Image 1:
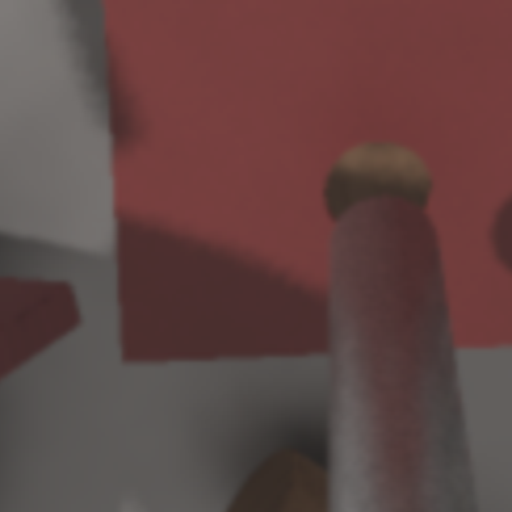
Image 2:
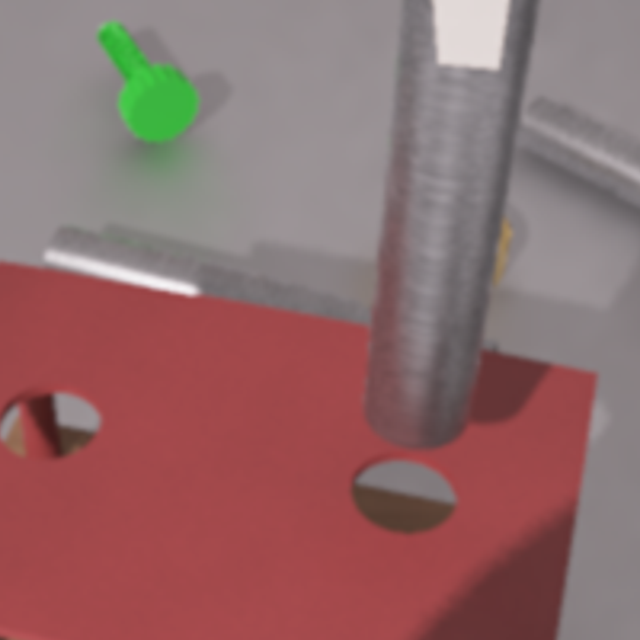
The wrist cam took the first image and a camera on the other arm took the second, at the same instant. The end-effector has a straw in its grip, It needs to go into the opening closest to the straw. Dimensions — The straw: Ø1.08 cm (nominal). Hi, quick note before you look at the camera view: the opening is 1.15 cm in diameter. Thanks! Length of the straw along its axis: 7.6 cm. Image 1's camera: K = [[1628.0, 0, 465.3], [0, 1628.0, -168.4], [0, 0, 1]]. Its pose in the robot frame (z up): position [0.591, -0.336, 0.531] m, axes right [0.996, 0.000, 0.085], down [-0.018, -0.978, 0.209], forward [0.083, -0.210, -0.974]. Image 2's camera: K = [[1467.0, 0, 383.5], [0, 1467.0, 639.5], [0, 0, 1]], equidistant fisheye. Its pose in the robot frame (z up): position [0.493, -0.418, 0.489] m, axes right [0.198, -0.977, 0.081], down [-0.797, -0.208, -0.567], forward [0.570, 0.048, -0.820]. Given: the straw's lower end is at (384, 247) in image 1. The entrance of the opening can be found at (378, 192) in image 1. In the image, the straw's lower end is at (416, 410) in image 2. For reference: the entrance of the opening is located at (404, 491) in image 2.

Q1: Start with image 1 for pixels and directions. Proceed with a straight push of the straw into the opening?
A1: Yes. It's lined up and straight, so guide it straight in.
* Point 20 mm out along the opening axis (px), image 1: (385, 282)
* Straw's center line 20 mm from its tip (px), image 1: (391, 351)
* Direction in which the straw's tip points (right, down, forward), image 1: [-0.08, -0.20, 0.98]
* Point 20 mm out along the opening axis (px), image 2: (423, 358)
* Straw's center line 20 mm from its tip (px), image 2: (436, 259)
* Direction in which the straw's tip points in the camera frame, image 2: [-0.07, 0.57, 0.82]
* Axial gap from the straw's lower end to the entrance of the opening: 12.6 mm
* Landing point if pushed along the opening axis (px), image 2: (405, 490)
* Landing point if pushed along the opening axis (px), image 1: (379, 192)
